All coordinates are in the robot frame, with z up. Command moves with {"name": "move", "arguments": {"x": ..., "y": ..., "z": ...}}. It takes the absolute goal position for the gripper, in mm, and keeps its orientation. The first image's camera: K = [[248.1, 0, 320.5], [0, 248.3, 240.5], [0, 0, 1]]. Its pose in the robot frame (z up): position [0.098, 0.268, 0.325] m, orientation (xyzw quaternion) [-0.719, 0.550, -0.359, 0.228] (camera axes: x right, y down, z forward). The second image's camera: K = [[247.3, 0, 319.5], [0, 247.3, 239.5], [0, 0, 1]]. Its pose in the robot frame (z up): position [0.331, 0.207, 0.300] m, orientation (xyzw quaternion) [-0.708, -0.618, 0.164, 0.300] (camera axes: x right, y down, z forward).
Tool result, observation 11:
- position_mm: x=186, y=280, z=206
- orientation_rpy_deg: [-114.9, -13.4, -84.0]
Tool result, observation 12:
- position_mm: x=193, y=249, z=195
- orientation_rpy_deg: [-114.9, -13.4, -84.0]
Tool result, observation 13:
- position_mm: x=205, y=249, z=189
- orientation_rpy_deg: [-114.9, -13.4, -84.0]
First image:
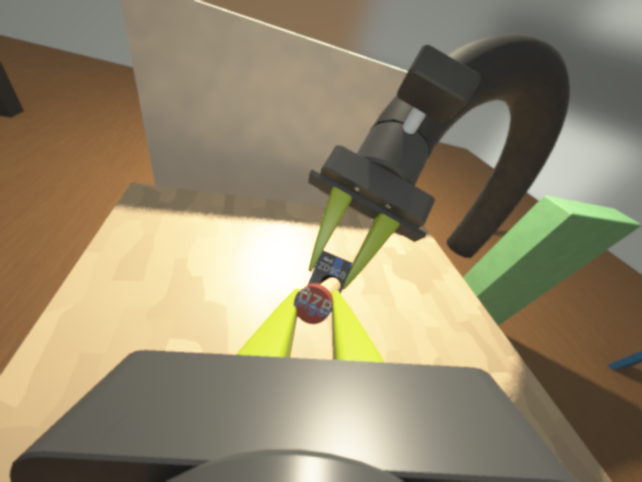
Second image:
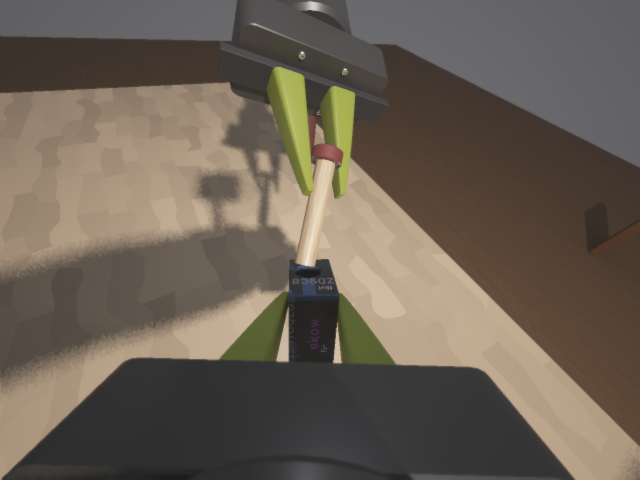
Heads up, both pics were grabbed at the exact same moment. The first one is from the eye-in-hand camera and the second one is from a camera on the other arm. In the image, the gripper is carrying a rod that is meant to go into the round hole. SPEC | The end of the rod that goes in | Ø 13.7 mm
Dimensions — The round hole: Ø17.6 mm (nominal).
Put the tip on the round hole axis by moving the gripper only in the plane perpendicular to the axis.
{"name": "move", "arguments": {"x": 207, "y": 251, "z": 190}}

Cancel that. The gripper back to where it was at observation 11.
{"name": "move", "arguments": {"x": 186, "y": 280, "z": 206}}

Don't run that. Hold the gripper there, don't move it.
{"name": "move", "arguments": {"x": 205, "y": 249, "z": 189}}
